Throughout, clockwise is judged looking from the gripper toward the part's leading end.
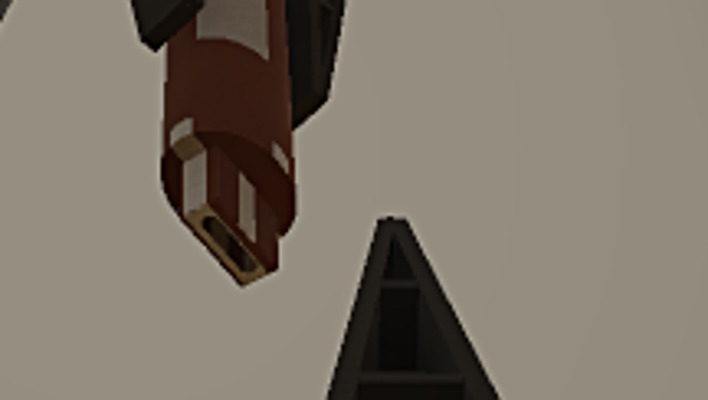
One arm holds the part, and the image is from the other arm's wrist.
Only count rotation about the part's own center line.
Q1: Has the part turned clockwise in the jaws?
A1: No

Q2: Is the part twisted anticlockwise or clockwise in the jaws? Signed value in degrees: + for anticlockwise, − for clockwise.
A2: 14
